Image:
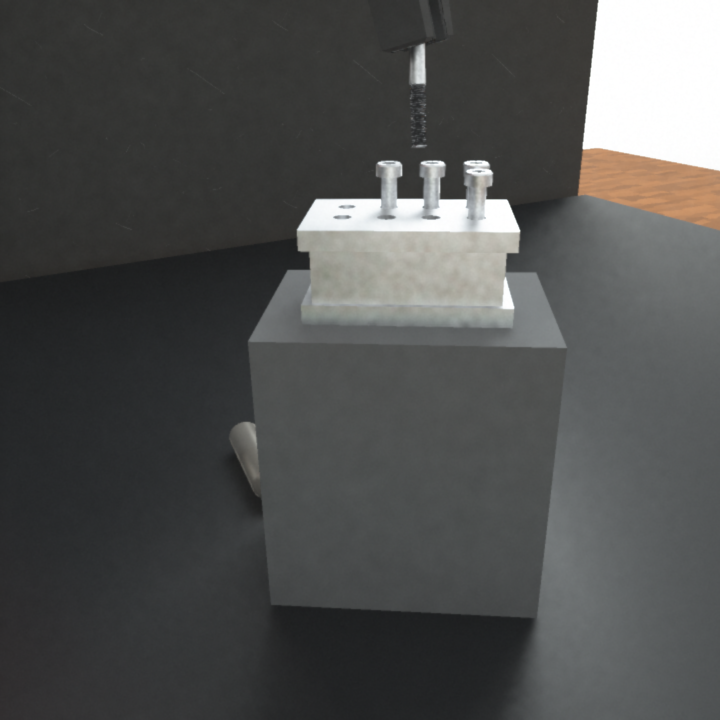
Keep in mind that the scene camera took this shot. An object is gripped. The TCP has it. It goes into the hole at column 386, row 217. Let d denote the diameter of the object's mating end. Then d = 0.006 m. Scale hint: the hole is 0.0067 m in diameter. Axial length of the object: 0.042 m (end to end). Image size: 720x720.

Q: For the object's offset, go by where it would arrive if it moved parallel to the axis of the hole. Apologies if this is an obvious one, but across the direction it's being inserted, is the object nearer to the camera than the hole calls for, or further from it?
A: further
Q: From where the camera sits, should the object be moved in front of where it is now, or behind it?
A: in front
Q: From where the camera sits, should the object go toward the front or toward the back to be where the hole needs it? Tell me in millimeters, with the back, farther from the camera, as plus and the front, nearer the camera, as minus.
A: -33.1 mm
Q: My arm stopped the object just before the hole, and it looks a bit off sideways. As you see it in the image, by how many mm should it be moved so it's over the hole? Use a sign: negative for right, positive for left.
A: +11.4 mm
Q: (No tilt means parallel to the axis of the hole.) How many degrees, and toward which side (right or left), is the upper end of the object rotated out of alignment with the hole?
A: 2° to the left
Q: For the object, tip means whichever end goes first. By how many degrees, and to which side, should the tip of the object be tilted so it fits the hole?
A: 2° to the left
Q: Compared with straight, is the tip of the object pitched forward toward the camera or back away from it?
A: The tip is pitched forward toward the camera.
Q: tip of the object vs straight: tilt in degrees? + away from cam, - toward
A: -14°
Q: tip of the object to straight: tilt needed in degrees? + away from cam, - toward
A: +14°
